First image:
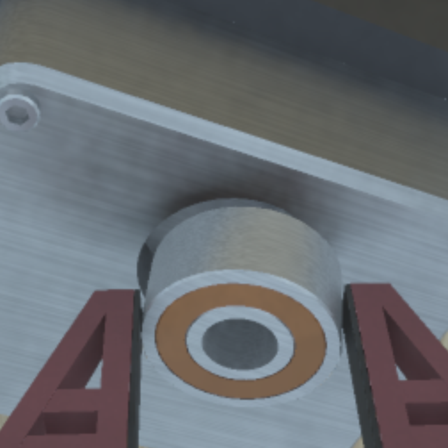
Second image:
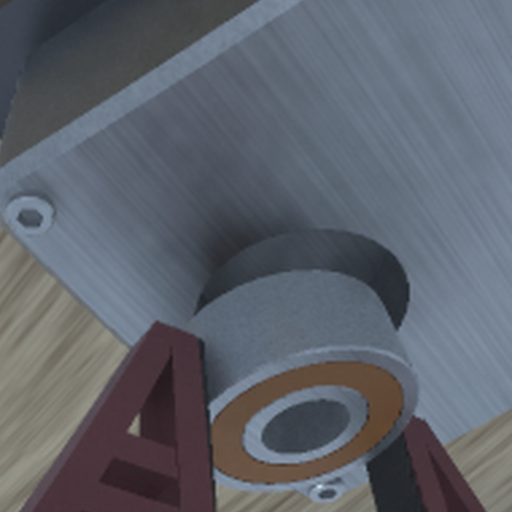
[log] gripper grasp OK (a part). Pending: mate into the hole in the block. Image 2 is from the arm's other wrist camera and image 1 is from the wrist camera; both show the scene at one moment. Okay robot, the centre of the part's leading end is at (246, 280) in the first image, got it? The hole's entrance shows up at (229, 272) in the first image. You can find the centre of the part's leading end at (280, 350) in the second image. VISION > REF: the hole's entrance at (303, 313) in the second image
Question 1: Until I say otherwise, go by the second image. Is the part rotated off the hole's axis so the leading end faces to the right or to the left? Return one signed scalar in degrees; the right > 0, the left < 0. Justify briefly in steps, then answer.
Leading end at (280, 350)
10 mm back along its center line: (302, 415)
If it were straight, that would be at (292, 414)
The difference has a component of 9.6 px to the right
At about 9.33 px/mm, that's 9.6 / 9.33 = 1.0 mm
Its rear end leans asin(1.0 / 10) = 6° that way, so its leading end points to the left
=> -6
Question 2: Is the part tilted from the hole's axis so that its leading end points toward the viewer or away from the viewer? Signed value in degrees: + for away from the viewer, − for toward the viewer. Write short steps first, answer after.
Leading end at (280, 350)
10 mm back along its center line: (302, 415)
If it were straight, that would be at (292, 414)
The difference has a component of 3.7 px away from the viewer
At about 5.58 px/mm, that's 3.7 / 5.58 = 0.7 mm
Its rear end leans asin(0.7 / 10) = 4° that way, so its leading end points toward the viewer
=> -4
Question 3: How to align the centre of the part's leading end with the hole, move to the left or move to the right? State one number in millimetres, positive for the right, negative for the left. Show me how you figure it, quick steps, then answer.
Leading end at (280, 350), hole at (303, 313)
Gap along the axis ≈ 4.8 mm
Pushed straight in, it lands at (275, 322)
Its miss has a component of 29.0 px to the left
Scale that way ≈ 8.35 px/mm
Offset = 29.0 / 8.35 = 3.5 mm
=> 3.5
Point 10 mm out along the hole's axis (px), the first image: (232, 322)
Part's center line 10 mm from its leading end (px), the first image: (240, 334)
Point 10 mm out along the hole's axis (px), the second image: (316, 372)
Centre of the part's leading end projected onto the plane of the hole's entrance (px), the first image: (244, 256)
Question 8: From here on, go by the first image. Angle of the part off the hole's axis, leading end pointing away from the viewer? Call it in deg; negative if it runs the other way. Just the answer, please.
-1
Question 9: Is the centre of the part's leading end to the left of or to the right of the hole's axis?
Right
